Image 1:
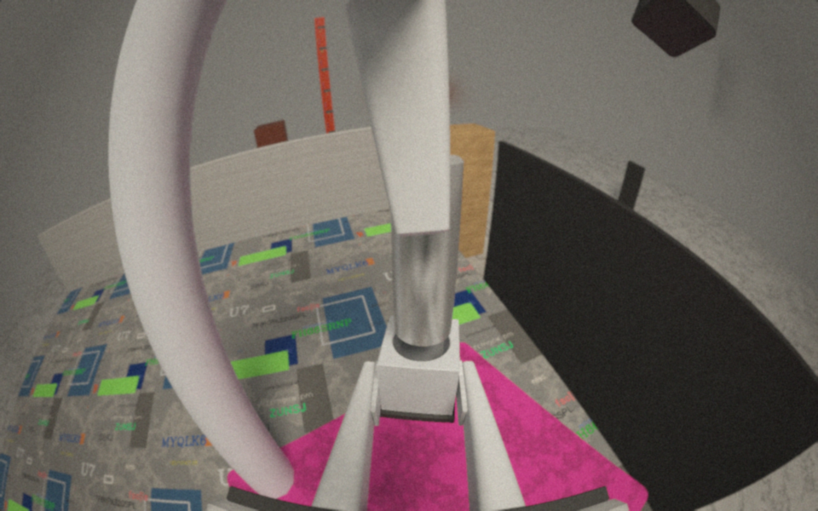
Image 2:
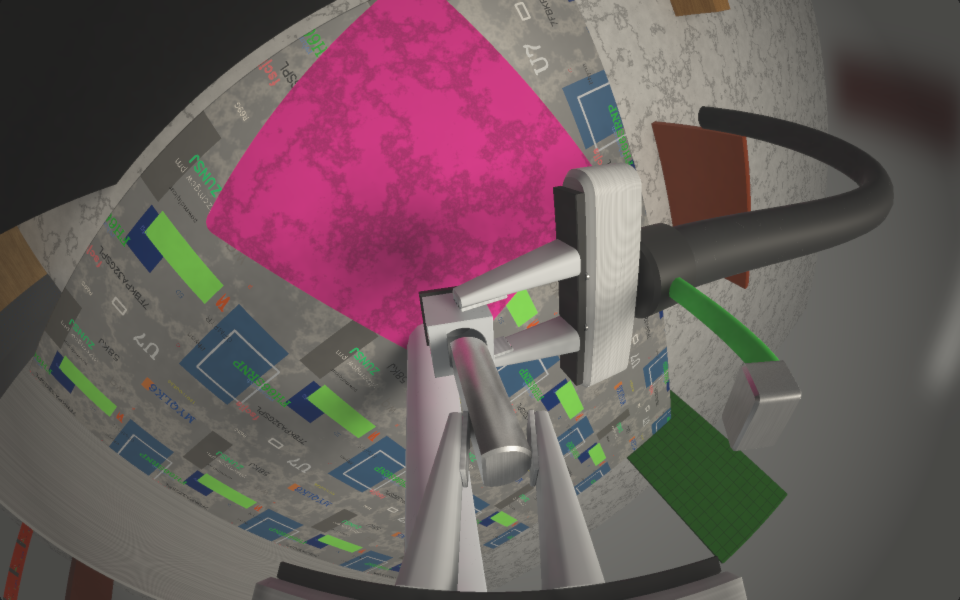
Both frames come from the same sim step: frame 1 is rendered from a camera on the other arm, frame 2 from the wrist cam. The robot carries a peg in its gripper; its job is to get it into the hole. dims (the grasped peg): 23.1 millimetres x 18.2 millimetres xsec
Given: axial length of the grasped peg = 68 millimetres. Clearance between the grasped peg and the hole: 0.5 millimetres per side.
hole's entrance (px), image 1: (421, 340)
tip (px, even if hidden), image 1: (422, 329)
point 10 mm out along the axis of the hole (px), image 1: (421, 322)
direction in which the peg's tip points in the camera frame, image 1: [0.00, 0.90, 0.44]
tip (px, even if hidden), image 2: (465, 355)
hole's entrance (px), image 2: (462, 348)
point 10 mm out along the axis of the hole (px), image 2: (466, 360)
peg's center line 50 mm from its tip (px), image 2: (489, 432)
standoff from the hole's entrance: 6.3 mm
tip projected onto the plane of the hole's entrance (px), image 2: (462, 348)
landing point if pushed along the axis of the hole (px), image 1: (422, 340)
